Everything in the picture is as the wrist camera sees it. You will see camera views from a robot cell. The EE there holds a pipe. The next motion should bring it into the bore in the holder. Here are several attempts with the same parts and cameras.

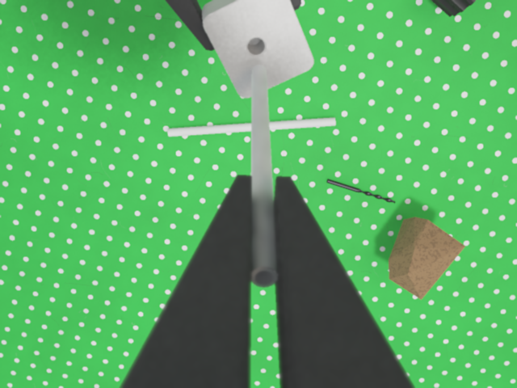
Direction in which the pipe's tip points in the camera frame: [-0.01, -0.54, 0.84]

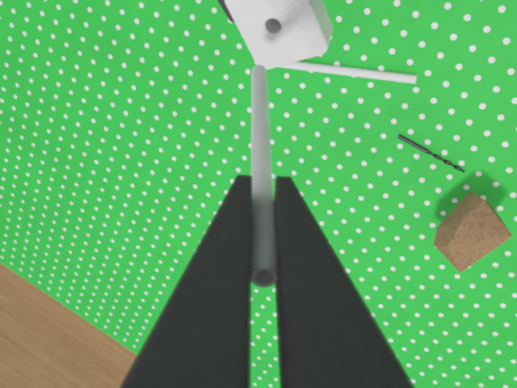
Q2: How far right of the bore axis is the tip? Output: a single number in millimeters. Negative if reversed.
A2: 2
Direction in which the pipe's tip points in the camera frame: [-0.01, -0.54, 0.84]

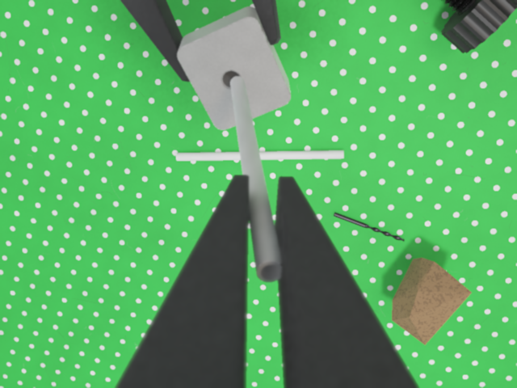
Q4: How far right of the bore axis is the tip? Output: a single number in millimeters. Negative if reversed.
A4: 3
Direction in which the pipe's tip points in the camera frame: [-0.09, -0.50, 0.86]

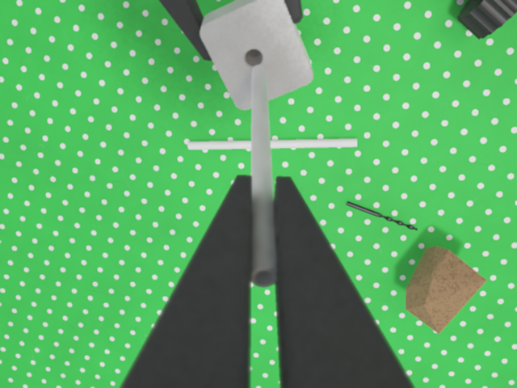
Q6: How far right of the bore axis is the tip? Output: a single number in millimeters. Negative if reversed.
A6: 2
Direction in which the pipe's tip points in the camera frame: [-0.01, -0.54, 0.84]

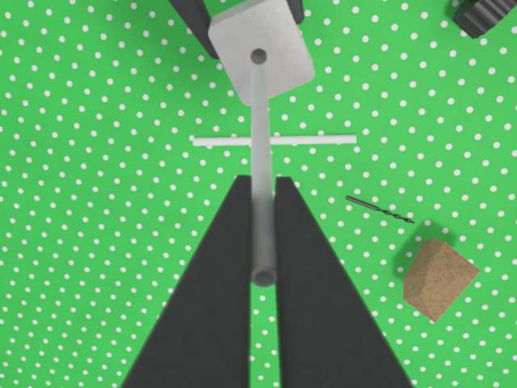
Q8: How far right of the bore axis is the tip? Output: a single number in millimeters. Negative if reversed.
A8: 0
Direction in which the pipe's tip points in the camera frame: [-0.01, -0.54, 0.84]

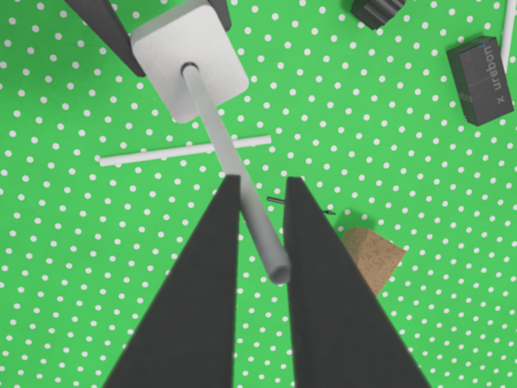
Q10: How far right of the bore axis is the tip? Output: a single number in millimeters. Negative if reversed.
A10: 0
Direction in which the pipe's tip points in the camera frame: [-0.26, -0.53, 0.81]

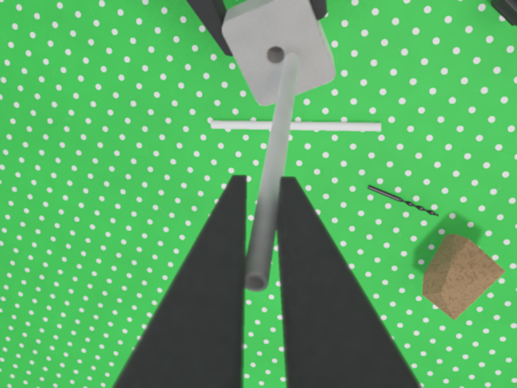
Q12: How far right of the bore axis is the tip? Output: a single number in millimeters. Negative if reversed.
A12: 7
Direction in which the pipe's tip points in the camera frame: [0.11, -0.59, 0.80]

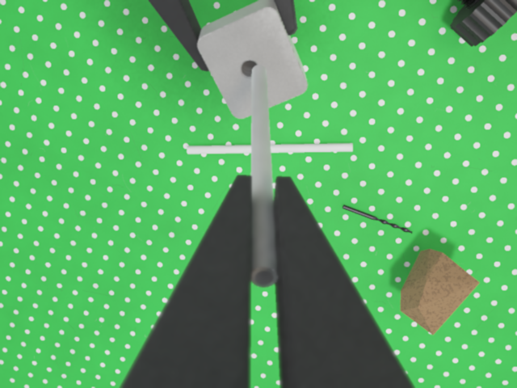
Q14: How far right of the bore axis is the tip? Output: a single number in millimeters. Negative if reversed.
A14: 4
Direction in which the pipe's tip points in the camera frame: [-0.01, -0.54, 0.84]
